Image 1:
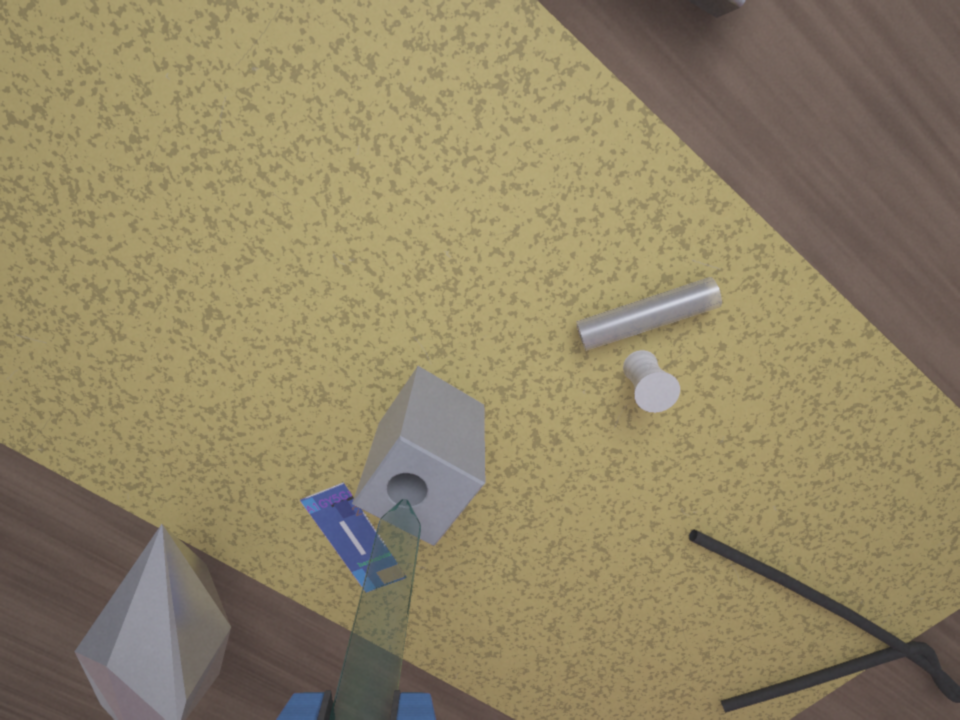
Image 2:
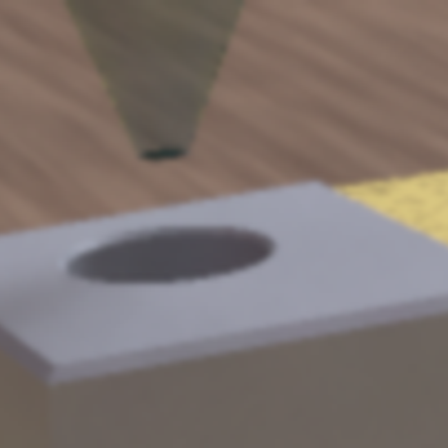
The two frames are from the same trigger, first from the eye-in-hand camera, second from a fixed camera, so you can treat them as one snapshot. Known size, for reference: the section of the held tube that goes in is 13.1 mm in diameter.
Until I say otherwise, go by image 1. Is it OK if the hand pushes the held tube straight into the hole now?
Yes. It's lined up and straight, so guide it straight in.
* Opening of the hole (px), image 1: (406,490)
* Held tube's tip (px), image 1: (404,503)
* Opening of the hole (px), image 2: (167,254)
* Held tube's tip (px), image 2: (163,154)
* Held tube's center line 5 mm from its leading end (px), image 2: (159,75)
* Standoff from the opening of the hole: 6.5 mm
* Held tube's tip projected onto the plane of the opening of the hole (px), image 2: (167,254)
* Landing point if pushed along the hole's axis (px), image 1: (406,490)
